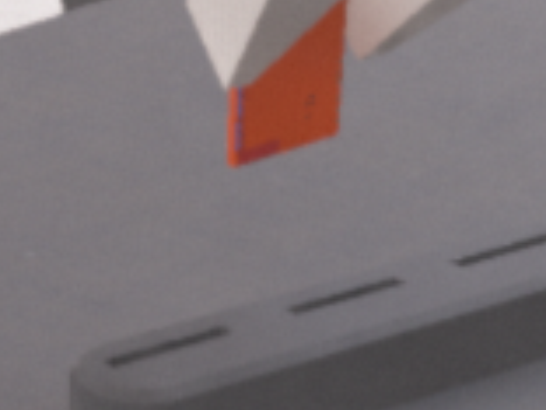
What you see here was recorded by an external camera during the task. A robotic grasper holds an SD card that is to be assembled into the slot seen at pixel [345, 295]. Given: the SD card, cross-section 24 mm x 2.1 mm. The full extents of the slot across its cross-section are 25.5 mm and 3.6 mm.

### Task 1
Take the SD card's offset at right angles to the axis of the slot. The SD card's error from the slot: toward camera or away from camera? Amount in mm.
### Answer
Away from camera, 15.6 mm.
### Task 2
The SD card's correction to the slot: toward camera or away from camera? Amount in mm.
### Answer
Toward camera, 15.6 mm.
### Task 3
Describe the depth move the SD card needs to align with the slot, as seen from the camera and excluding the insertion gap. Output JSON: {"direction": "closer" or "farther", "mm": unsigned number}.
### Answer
{"direction": "closer", "mm": 15.6}
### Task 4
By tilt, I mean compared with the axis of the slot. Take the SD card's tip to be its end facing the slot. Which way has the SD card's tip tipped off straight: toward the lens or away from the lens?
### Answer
Away from the lens, by 8°.
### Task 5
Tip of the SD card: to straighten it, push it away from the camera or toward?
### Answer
Toward
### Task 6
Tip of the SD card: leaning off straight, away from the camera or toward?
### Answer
Away
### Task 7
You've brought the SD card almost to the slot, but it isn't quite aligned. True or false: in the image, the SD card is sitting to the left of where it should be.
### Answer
True
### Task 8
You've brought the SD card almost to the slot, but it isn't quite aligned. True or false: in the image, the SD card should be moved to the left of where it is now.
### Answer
False
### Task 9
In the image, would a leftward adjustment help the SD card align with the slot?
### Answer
No
